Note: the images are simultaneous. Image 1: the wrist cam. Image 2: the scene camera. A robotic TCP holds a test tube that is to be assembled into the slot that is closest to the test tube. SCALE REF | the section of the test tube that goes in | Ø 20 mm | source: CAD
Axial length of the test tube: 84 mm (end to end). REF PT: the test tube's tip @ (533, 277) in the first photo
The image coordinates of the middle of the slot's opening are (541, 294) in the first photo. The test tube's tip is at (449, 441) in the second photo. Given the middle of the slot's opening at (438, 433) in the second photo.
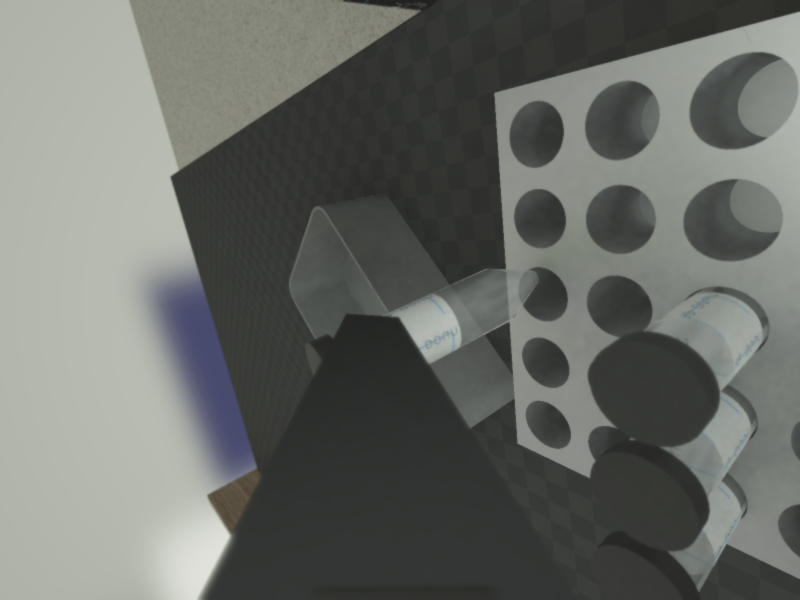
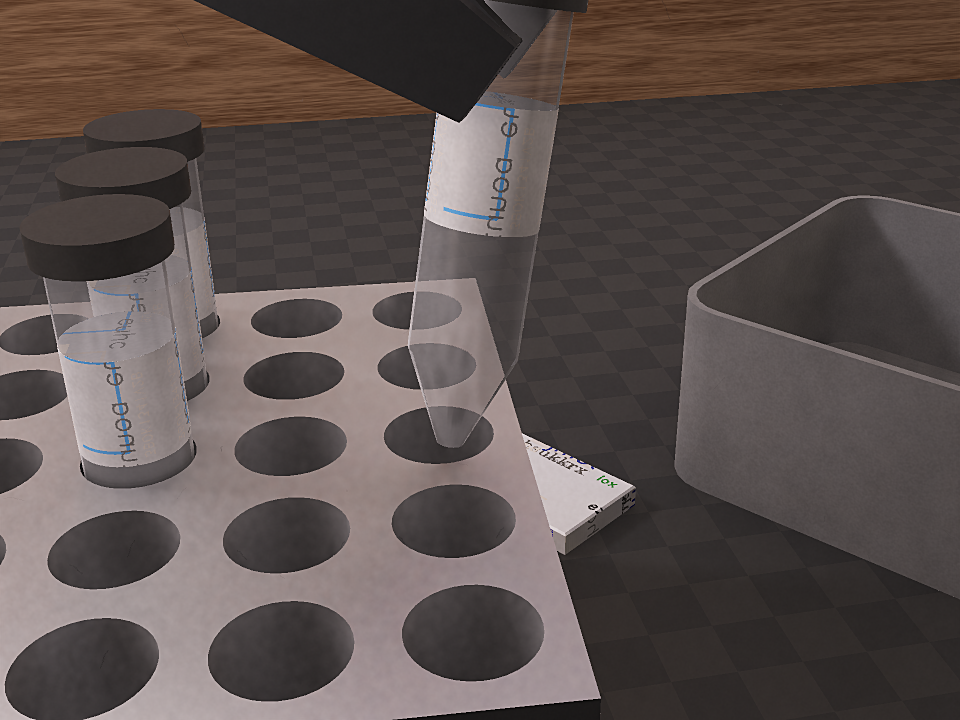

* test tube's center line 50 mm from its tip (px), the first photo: (420, 332)
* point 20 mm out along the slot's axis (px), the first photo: (508, 311)
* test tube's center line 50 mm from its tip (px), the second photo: (488, 173)
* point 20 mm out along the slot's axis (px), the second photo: (435, 340)
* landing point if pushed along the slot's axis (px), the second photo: (450, 453)
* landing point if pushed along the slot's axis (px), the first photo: (537, 275)

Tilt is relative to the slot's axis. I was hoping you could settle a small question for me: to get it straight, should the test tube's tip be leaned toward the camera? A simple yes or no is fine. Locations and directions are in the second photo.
No

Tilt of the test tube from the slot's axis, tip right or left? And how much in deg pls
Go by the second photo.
left, 9 degrees

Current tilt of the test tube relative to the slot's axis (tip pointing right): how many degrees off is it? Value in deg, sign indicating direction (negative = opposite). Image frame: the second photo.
-9

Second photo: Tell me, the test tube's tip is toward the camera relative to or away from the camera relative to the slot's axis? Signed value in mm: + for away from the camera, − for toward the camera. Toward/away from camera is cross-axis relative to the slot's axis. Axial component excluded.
-7.1

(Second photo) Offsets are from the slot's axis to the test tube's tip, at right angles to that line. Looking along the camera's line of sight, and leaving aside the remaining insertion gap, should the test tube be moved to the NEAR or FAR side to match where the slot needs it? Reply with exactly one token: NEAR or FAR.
FAR

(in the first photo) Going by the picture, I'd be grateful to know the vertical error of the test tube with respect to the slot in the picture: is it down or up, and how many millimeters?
Up, 7.1 mm

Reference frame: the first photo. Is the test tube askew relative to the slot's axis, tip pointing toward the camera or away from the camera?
toward

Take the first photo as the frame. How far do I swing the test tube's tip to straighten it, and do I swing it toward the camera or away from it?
12°, away from the camera
